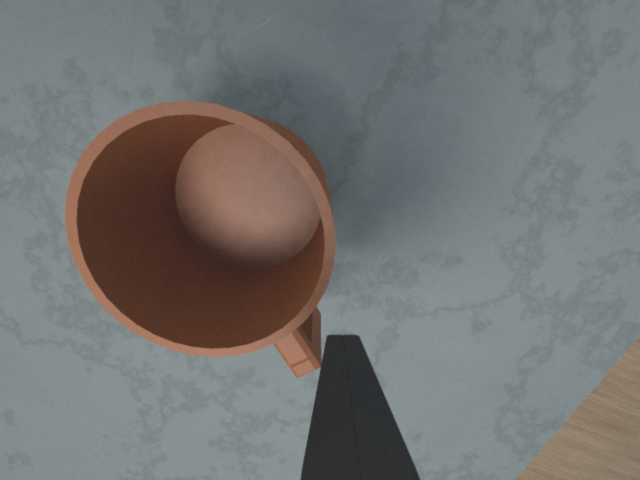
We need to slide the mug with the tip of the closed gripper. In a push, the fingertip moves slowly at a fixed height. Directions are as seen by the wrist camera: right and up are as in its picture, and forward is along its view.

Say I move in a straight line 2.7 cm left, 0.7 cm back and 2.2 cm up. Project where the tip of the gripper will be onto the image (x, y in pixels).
(272, 286)

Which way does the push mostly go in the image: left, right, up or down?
left

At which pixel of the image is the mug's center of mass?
(243, 223)

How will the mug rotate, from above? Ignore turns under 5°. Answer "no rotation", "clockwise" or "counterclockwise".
no rotation
